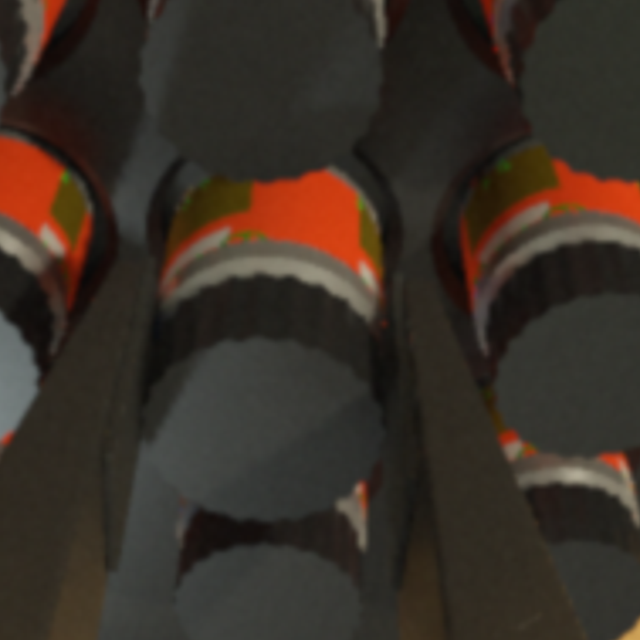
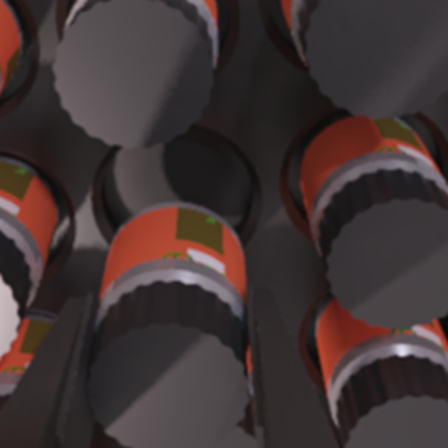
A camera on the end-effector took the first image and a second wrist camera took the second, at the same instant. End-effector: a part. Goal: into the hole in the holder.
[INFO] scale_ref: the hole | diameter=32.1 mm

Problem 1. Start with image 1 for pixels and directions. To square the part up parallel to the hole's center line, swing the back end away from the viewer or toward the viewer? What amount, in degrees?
0.0 degrees
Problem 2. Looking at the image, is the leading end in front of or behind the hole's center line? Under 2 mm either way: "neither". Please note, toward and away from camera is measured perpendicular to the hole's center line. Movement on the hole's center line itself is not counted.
in front
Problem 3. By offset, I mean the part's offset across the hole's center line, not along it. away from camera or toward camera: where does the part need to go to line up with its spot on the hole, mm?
away from camera, 7 mm
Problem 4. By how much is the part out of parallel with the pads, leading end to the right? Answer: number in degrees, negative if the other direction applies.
0.0
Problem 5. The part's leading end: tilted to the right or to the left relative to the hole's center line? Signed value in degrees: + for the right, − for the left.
0.0
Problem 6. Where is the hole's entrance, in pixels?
(274, 236)
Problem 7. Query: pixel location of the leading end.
(275, 234)
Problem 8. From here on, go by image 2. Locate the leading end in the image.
(176, 257)
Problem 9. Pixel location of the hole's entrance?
(176, 202)
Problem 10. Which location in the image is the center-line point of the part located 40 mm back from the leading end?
(168, 390)
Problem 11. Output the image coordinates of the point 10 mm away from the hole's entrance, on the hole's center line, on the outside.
(174, 225)
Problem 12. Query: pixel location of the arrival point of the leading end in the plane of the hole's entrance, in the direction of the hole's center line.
(178, 231)
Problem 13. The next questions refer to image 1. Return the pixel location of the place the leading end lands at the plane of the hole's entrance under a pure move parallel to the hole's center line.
(278, 194)
